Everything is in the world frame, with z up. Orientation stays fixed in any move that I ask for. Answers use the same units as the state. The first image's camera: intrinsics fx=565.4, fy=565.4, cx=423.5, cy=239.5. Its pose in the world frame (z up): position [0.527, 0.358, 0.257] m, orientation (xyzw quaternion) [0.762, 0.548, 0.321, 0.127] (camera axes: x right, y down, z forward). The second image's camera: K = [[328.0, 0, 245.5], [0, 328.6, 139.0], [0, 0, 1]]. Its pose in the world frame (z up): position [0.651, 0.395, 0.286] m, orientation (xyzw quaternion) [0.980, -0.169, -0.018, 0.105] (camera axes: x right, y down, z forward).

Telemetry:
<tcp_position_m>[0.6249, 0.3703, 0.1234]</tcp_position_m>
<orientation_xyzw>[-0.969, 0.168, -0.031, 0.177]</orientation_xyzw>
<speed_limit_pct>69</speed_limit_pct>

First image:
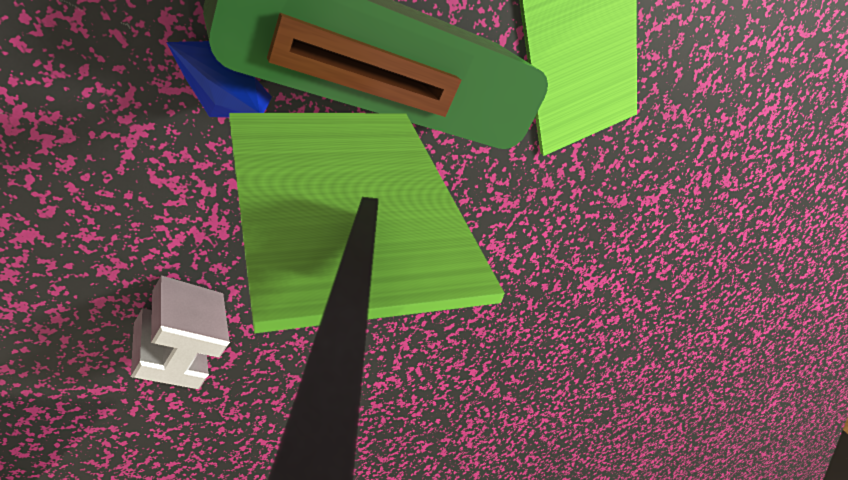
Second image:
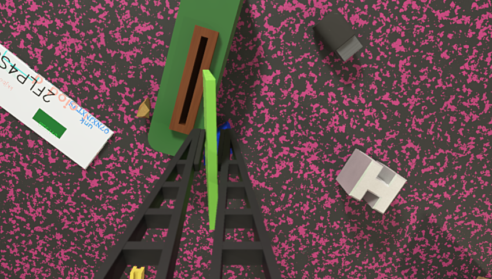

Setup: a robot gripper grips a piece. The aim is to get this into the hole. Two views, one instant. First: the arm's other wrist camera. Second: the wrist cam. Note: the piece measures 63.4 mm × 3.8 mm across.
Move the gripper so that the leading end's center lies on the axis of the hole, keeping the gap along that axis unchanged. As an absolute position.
[0.6219, 0.3959, 0.1234]
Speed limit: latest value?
69%
